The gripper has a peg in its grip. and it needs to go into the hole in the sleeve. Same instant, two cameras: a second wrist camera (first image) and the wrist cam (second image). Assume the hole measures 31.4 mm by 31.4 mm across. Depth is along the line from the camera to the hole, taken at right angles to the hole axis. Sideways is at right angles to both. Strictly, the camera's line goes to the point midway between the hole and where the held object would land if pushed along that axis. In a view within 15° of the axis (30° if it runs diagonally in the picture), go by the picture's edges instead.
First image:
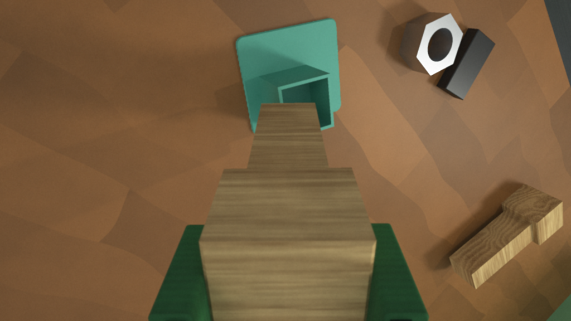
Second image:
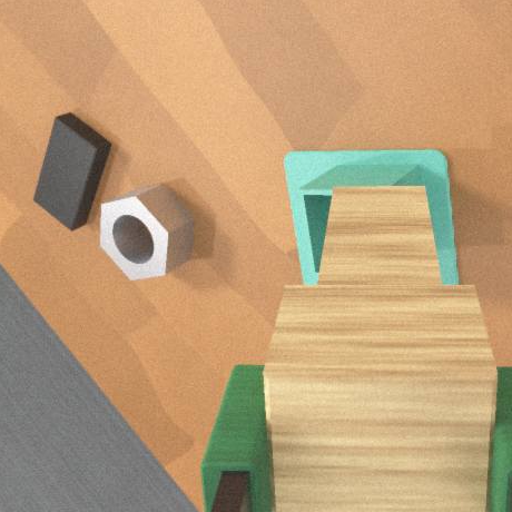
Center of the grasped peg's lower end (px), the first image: (288, 128)
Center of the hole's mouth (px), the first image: (307, 108)
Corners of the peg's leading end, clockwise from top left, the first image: (261, 103), (314, 102), (313, 151), (263, 151)
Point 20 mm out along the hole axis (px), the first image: (323, 117)
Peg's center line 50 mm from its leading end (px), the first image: (288, 167)
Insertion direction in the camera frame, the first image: [-0.41, -0.39, 0.83]
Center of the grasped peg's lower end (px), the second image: (379, 228)
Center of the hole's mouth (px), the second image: (346, 236)
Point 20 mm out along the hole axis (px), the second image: (320, 256)
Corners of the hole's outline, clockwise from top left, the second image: (303, 194), (379, 196), (390, 278), (315, 272)
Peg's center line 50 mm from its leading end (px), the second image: (379, 291)
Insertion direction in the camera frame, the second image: [0.46, -0.34, 0.82]
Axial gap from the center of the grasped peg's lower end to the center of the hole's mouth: 6.8 mm
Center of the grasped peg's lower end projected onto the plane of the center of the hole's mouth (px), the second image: (387, 222)
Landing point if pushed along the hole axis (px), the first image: (283, 124)
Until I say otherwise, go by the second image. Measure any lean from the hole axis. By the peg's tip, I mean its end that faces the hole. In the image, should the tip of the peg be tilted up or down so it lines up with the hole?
down
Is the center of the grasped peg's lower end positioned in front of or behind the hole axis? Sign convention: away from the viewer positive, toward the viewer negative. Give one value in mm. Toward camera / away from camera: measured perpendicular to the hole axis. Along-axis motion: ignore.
-17.5
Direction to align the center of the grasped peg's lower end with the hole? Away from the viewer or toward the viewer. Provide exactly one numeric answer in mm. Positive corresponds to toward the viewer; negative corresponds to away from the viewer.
-17.5
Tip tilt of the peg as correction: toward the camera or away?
As correction, the tip should be tilted 19° toward the camera.
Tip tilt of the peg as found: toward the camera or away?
As found, the tip is tilted 19° away from the camera.
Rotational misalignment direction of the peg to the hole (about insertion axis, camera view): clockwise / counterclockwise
clockwise
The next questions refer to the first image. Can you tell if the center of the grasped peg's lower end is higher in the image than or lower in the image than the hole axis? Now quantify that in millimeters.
Lower, 16.5 mm
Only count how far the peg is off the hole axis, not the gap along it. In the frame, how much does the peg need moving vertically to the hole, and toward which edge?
16.5 mm, toward the top edge
